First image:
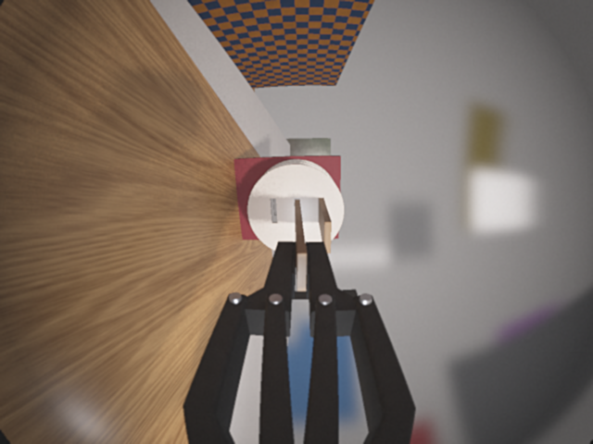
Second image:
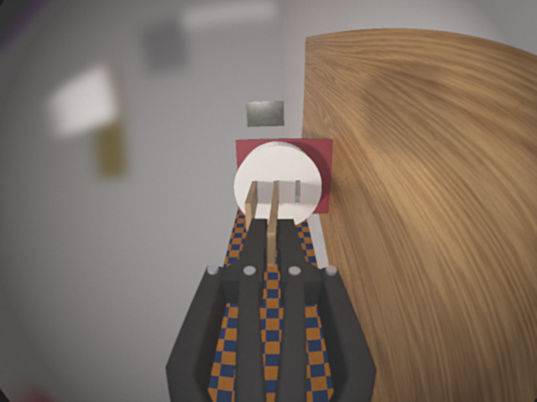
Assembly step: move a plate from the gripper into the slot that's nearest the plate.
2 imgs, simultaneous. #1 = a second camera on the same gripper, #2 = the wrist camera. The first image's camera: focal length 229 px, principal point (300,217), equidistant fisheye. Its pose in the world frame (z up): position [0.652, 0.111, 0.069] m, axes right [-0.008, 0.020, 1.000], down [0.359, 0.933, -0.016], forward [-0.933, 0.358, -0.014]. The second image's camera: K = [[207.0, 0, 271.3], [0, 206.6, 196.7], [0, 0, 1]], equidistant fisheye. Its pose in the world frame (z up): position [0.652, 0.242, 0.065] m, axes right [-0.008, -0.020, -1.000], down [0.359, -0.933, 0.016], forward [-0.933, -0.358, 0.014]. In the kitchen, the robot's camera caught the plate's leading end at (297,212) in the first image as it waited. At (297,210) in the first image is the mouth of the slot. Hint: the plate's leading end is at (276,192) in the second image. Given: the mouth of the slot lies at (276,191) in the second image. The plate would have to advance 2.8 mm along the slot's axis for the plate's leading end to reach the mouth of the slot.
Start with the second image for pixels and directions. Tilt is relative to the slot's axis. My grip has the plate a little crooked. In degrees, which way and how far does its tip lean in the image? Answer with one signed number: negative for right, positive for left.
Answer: -2.6°
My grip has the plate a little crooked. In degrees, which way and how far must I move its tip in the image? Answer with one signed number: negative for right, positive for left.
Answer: 2.6°
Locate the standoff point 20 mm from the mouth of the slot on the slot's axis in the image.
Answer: (276,199)
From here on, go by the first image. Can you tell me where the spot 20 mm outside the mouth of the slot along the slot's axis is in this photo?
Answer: (297,219)
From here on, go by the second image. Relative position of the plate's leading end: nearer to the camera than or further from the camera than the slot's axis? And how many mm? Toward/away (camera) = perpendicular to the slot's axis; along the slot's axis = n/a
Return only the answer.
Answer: Nearer, 0.2 mm
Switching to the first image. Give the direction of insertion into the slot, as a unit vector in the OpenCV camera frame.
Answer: [0.01, -0.36, 0.93]
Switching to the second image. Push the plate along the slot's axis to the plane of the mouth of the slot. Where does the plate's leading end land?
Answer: (276,191)
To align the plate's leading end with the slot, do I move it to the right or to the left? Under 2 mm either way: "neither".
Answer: neither
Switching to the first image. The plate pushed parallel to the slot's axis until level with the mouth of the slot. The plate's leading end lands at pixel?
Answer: (297,210)
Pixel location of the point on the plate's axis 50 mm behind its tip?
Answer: (299,237)
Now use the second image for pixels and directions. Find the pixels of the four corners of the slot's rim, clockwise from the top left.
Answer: (273,180), (278,180), (279,203), (273,203)
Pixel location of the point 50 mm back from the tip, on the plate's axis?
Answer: (274,216)
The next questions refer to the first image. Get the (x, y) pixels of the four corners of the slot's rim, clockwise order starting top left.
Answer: (294,197), (300,197), (300,223), (294,223)
